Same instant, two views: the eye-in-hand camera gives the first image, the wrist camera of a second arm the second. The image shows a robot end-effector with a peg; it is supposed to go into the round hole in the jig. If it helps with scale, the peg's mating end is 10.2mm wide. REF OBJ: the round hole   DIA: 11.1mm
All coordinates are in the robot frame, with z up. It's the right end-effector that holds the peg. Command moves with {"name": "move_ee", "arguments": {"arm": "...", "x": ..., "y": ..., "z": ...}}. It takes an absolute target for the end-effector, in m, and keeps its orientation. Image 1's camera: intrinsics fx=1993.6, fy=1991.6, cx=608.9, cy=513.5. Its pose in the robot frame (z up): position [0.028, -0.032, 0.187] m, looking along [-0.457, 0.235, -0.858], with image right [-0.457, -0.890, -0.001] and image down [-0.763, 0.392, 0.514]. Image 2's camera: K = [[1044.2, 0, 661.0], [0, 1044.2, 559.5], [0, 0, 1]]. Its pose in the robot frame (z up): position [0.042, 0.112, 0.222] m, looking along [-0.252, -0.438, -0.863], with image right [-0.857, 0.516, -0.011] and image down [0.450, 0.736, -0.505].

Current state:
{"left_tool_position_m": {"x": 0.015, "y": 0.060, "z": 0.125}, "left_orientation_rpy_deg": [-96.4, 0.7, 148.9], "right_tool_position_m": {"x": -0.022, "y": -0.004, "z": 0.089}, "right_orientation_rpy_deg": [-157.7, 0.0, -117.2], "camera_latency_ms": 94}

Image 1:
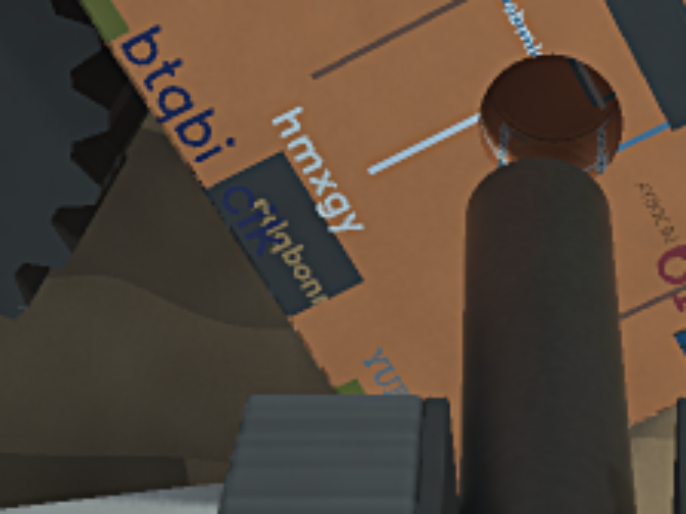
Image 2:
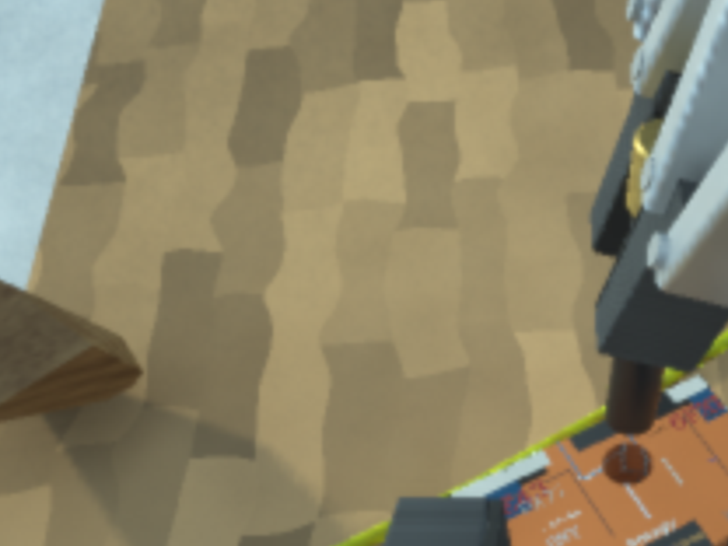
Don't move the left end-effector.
{"name": "move_ee", "arguments": {"arm": "left", "x": 0.015, "y": 0.060, "z": 0.125}}
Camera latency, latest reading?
94 ms
